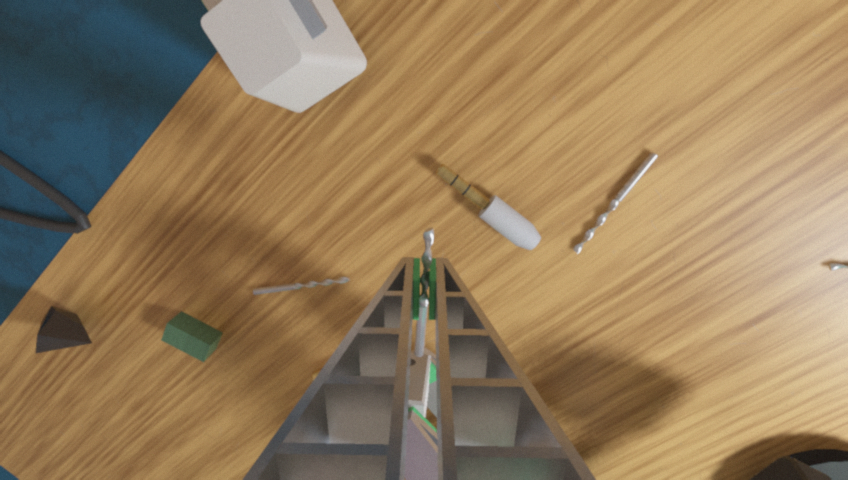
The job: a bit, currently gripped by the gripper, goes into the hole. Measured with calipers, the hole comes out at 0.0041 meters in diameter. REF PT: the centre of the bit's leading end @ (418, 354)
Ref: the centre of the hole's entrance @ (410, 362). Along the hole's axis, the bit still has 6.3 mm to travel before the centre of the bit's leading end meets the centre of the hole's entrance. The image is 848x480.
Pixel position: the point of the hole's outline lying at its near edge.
(410, 365)
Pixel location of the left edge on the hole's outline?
(405, 361)
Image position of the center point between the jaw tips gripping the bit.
(424, 277)
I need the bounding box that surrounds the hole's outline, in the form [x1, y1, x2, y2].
[405, 358, 415, 365]
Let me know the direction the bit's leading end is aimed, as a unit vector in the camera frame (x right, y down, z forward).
[-0.06, 0.82, 0.56]
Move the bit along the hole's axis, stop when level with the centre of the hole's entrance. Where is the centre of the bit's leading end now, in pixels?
(418, 366)
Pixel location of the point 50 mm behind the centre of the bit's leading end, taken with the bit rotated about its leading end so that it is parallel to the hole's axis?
(425, 241)
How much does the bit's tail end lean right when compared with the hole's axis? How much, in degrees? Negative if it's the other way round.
1
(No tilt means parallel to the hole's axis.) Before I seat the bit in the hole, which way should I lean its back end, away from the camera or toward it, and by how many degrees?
Away from the camera, by 7 degrees.
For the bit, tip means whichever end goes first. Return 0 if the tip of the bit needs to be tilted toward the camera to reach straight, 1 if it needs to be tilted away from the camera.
0
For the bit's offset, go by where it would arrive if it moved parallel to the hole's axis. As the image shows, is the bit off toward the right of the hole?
Yes
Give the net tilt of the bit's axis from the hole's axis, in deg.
7°
